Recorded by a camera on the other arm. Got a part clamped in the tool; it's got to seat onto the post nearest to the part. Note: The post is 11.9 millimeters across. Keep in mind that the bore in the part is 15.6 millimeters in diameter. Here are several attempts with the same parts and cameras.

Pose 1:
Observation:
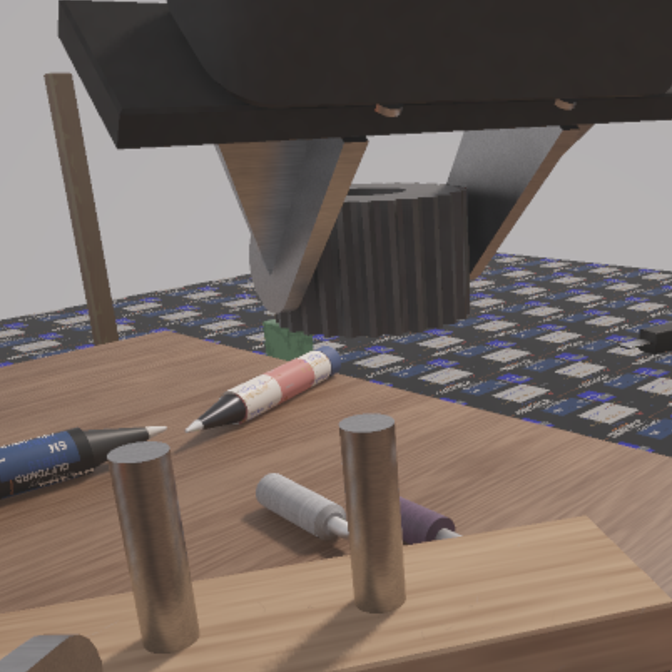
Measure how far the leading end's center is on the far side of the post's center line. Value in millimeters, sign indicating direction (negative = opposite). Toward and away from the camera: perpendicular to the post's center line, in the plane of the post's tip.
-4.6
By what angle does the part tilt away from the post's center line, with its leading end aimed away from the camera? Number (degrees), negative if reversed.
0.0
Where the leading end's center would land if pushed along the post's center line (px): (381, 428)
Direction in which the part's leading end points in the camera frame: [0.03, 0.93, 0.37]

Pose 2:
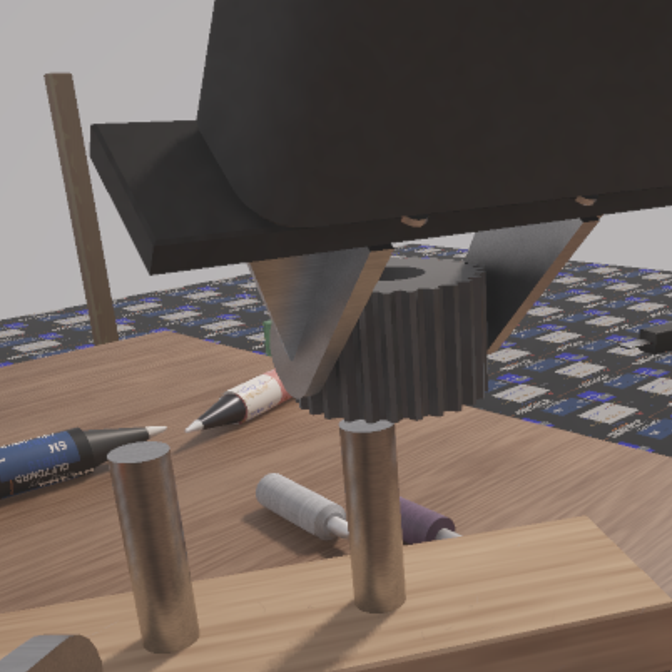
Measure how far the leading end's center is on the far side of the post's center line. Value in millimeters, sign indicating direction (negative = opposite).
-9.4
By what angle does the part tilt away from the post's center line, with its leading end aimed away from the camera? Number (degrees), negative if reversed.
0.0
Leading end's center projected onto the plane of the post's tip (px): (395, 435)
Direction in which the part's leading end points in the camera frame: [0.03, 0.93, 0.37]

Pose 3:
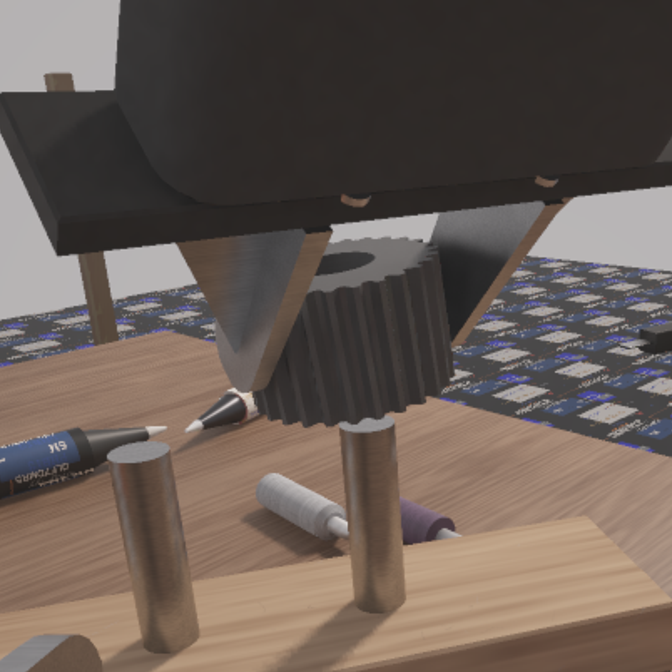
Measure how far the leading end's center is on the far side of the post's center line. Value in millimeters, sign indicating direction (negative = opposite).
-15.9
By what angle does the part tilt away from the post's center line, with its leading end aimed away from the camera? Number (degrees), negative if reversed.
3.9
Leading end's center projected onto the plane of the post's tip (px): (360, 449)
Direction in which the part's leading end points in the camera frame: [0.12, 0.89, 0.44]

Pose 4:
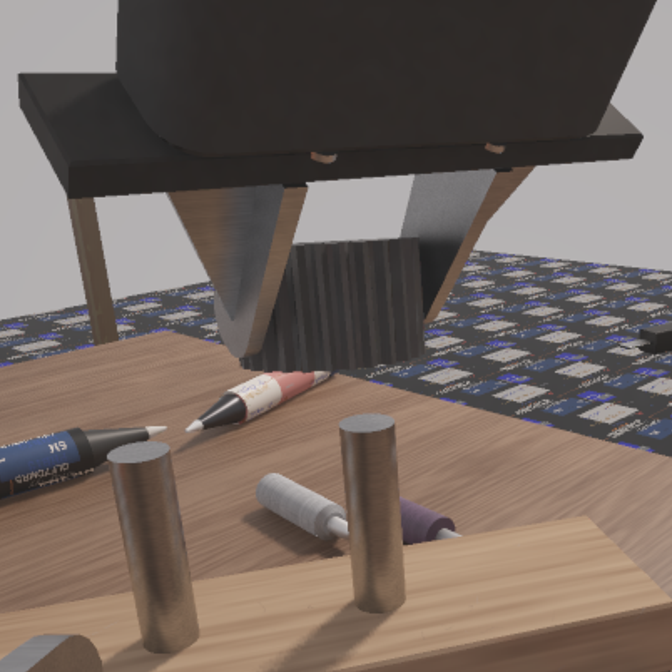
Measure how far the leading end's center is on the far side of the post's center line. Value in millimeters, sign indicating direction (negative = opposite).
2.4
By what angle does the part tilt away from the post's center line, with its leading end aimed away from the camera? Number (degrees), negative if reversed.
-7.2
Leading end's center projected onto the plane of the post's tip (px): (339, 421)
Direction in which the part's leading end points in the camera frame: [0.05, 0.97, 0.25]

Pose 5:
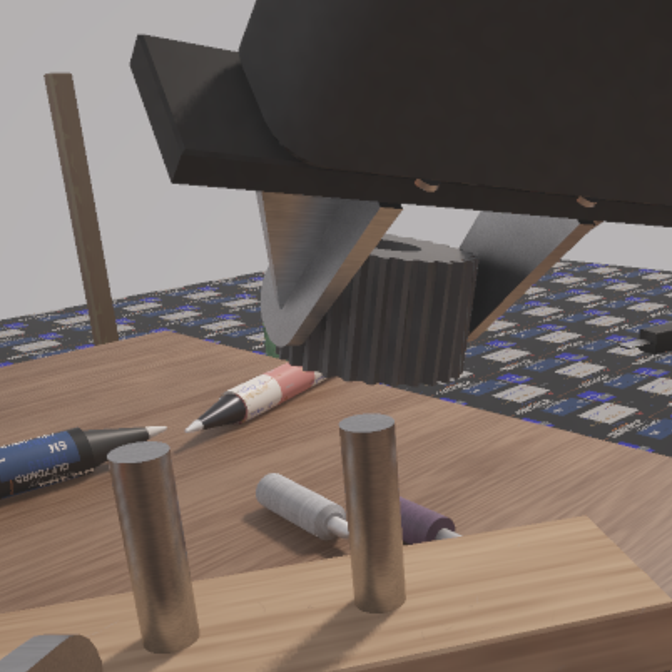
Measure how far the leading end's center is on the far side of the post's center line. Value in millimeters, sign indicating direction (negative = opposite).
-1.5
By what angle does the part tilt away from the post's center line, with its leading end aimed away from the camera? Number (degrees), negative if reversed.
-0.8
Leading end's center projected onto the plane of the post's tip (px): (375, 424)
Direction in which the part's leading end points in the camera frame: [-0.14, 0.93, 0.33]

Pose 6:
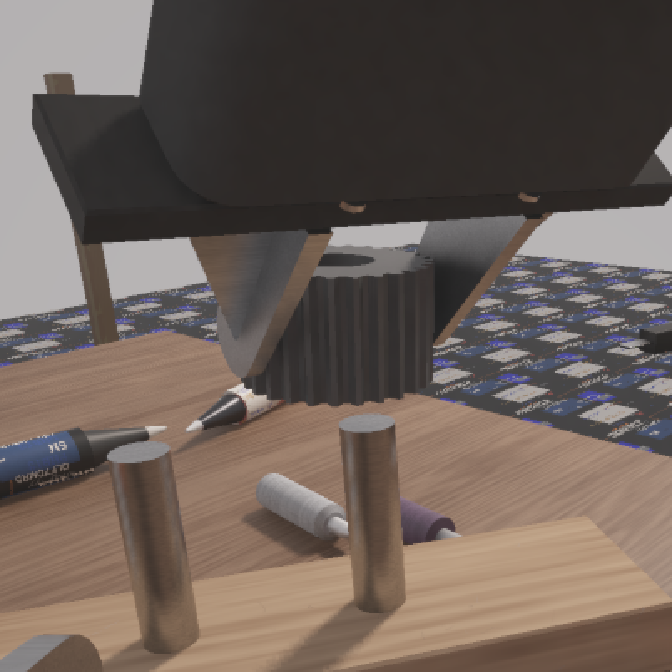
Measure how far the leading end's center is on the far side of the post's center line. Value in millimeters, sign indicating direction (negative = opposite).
-4.3
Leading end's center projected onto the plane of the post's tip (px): (343, 431)
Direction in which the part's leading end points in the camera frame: [-0.03, 0.93, 0.37]

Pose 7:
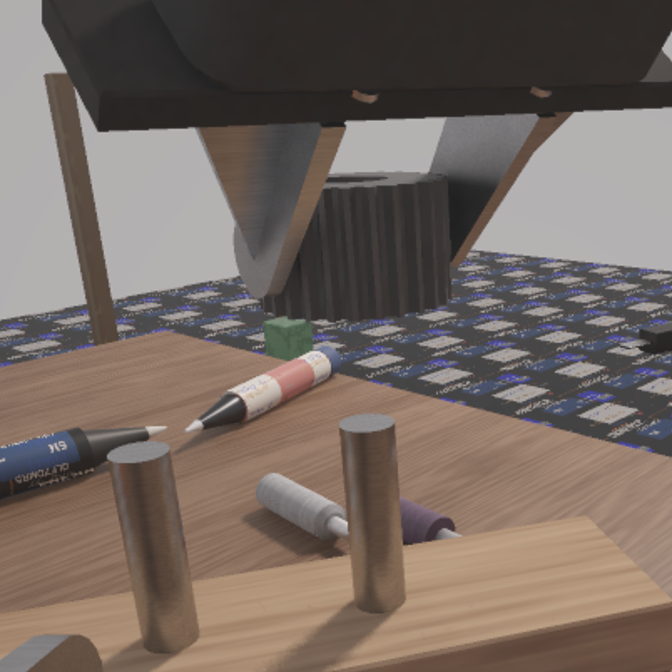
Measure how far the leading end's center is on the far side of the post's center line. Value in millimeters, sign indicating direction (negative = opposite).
0.0
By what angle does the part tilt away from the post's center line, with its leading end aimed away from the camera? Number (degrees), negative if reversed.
0.0
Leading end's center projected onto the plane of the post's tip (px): (366, 422)
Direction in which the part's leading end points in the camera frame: [0.03, 0.93, 0.37]

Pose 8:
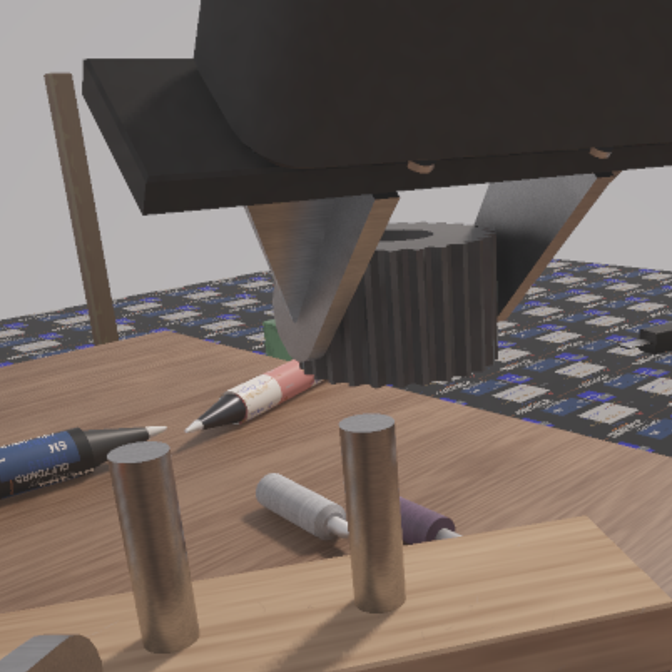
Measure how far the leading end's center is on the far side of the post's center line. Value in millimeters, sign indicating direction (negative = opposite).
-12.3
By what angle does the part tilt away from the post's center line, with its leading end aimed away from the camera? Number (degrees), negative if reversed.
0.0
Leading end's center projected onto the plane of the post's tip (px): (404, 440)
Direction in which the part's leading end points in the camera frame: [0.03, 0.93, 0.37]
